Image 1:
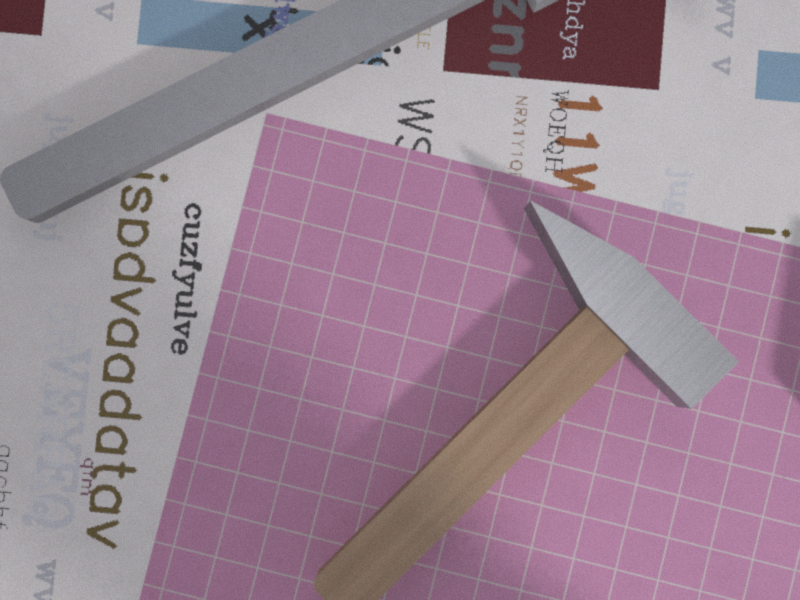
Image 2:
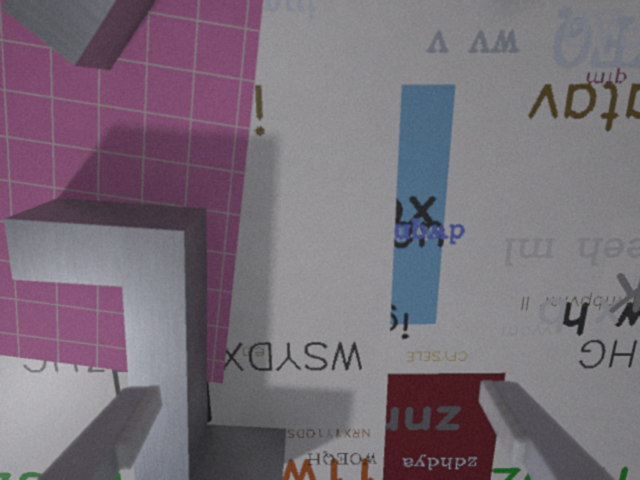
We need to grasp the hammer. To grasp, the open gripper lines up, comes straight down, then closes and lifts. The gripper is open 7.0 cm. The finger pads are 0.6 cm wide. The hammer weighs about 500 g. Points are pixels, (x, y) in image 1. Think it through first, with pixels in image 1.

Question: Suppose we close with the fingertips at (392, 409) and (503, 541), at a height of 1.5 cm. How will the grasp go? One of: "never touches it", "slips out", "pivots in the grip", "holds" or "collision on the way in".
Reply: Way in: clear.
The fingers overlap it by 0.5 cm from their tips.
Width at the pads: 2.3 cm
Once gripped, the pads press on it head-on.
Weight: about 500 g
Center of mass: (619, 326), 9.3 cm horizontally from the middle of where it's gripped
That's more twist than the pads can resist.
Answer: pivots in the grip
